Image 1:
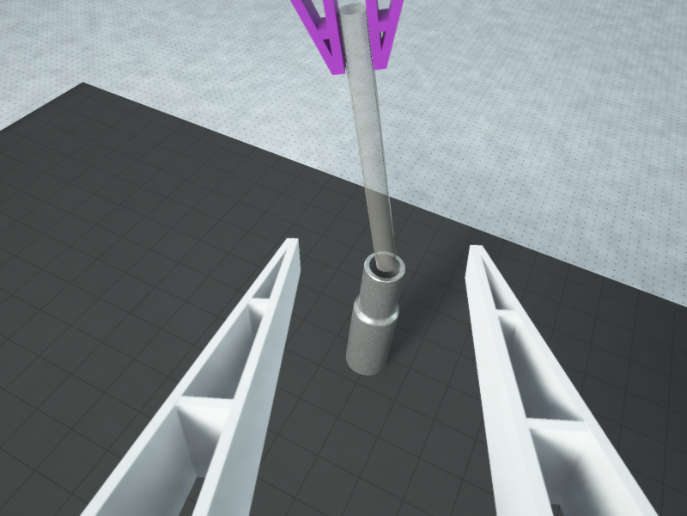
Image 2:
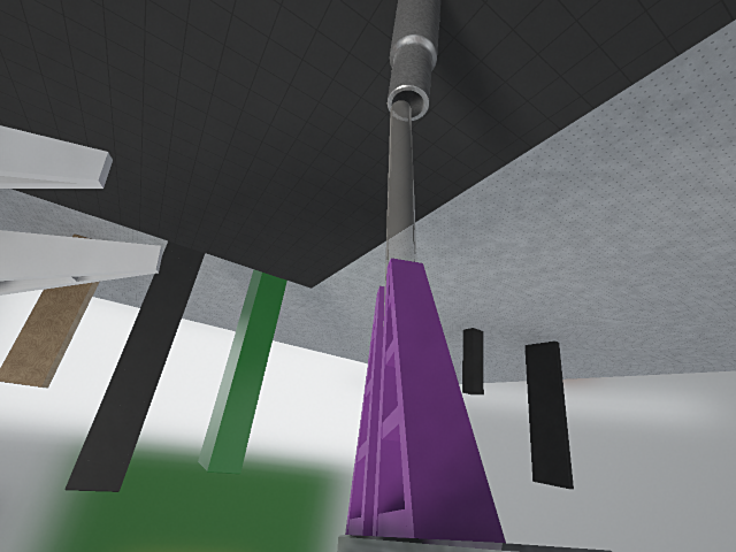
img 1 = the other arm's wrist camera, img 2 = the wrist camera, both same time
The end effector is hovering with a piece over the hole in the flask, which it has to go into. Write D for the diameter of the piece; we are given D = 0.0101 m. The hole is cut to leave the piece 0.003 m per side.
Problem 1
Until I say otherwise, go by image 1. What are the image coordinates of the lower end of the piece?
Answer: x=386, y=264

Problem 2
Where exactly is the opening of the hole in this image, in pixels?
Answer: x=385, y=265

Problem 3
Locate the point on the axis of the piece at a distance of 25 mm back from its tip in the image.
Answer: x=381, y=226

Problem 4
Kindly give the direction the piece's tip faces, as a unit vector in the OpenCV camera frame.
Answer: [0.16, 0.69, 0.70]

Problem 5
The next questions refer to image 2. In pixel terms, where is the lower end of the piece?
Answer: x=400, y=110

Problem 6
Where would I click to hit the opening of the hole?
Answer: x=407, y=104

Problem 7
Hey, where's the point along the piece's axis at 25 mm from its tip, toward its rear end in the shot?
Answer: x=400, y=139

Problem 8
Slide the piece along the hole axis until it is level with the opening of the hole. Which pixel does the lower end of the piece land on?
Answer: x=401, y=103

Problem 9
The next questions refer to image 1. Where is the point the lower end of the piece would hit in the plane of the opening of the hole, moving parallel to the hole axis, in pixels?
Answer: x=385, y=270

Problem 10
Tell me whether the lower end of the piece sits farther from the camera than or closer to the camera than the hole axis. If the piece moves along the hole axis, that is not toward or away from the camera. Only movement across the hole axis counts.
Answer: closer

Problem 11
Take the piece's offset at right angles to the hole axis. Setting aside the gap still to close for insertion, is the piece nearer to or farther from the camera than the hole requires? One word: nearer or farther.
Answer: nearer

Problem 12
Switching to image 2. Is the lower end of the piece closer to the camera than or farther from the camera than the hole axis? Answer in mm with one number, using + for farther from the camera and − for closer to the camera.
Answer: -0.4
